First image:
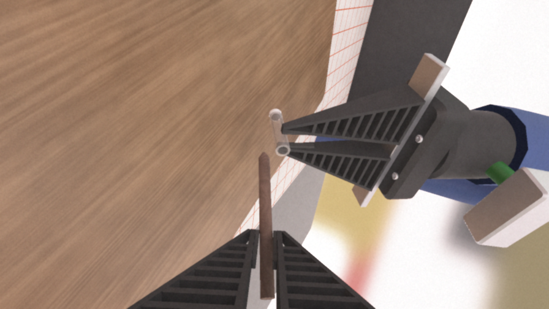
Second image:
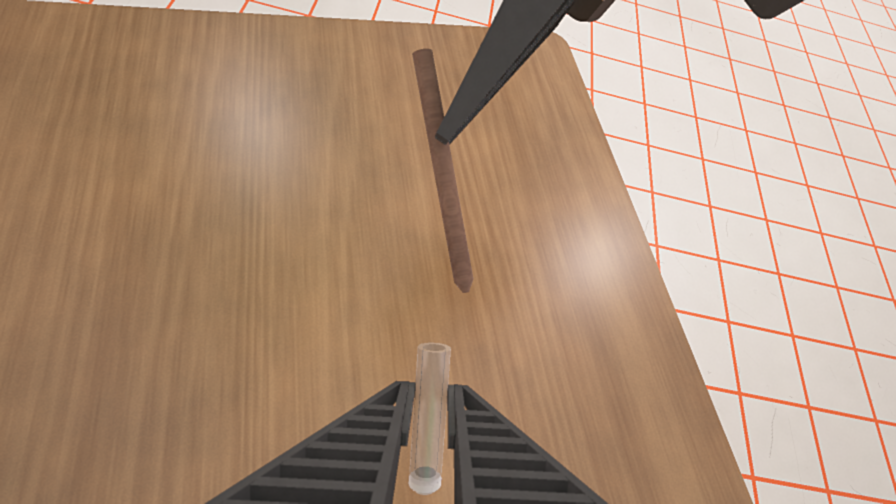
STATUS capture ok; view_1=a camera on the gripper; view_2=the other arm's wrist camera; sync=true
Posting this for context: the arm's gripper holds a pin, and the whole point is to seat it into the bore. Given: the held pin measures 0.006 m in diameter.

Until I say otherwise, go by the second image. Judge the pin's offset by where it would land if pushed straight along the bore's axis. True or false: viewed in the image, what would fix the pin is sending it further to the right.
False
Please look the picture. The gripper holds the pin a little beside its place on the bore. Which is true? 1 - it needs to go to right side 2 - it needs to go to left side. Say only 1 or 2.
2
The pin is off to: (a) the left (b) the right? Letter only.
b
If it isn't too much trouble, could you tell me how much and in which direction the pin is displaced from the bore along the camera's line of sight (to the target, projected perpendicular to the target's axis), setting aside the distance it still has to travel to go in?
14.6 mm away from the camera
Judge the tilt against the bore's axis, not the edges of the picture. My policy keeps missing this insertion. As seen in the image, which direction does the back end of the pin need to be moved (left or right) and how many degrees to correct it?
Right, 14 degrees
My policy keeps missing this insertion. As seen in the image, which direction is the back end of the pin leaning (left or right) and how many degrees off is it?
Left, 14 degrees
